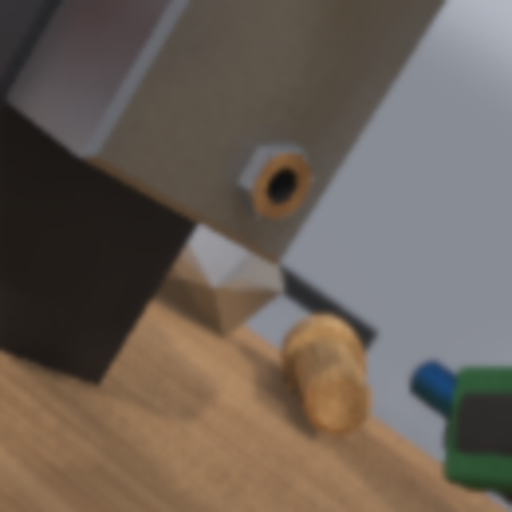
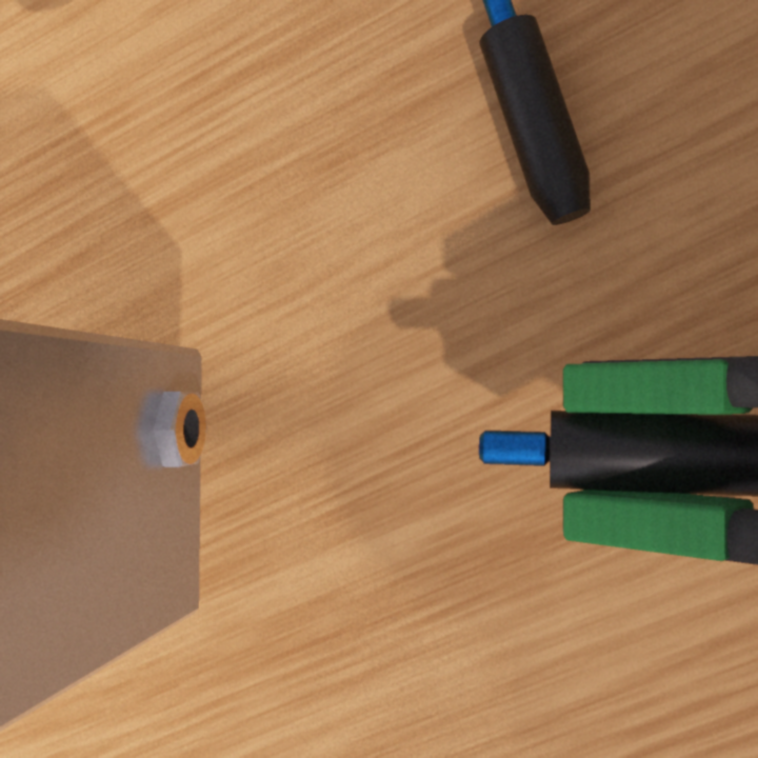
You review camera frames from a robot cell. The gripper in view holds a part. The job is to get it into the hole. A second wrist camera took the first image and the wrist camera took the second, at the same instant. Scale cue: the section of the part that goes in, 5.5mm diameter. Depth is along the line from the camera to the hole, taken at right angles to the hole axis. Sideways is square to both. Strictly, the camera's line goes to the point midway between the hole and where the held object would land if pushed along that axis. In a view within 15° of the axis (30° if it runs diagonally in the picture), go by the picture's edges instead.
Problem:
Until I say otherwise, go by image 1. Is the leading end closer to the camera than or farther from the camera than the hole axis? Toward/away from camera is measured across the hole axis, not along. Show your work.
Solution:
Image 1: leading end at (421,375), hole at (282,186)
Image 2: leading end at (479,446), hole at (191,428)
Let g be the gap along the axis, d the offset away from image 1's camera, and s the offset downward in image 1
s ≈ 11.1 mm
In image 1 it looks 28.3 mm out along the axis: 0.69 g + 0.73 d - 0.03 s = 28.3
In image 2 it looks 2.4 mm across the axis (down is positive): -1.0 d = 2.4
Solving: g = 44.0 mm, d = -2.4 mm
Final answer: closer

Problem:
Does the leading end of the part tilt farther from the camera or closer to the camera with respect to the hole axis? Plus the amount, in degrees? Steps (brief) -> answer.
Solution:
If it were straight, the part would be seen about 55° from end-on
It's seen about 54° from end-on
Its tail end leans 55 - 54 = 1° closer to the camera, so its leading end points farther from the camera
Final answer: 1° farther

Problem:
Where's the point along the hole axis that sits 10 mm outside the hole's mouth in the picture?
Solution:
(320,210)

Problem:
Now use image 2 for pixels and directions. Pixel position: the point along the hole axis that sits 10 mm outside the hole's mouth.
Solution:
(251,429)

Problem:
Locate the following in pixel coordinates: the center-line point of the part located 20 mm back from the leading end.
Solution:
(609,450)

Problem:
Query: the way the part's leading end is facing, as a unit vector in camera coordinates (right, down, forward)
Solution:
[-0.98, -0.01, 0.20]

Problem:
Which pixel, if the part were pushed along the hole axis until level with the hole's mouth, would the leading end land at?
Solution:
(218,442)

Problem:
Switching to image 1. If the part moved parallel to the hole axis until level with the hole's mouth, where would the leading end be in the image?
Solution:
(233,238)
